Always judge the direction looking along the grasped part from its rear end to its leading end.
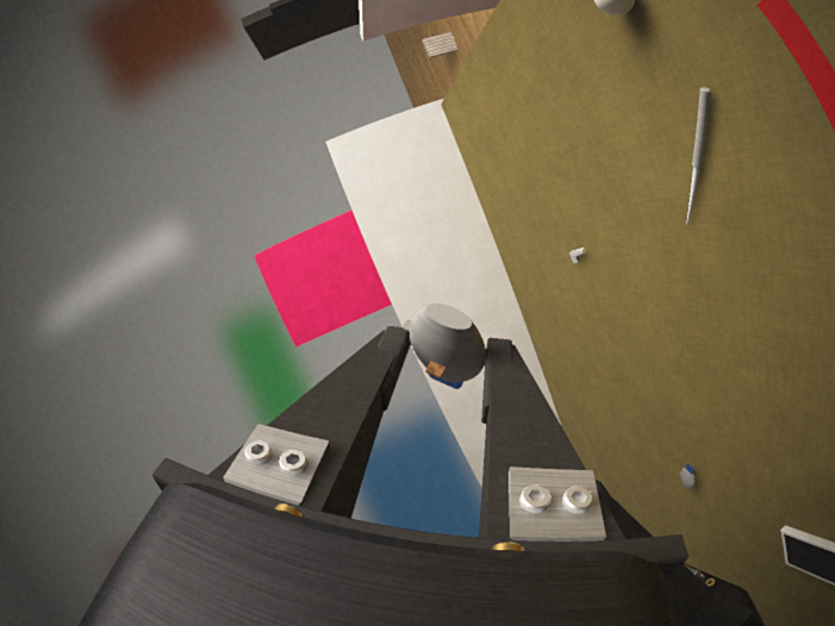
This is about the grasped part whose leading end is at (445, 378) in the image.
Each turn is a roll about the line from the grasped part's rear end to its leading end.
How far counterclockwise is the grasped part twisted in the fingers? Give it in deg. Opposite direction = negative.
-18
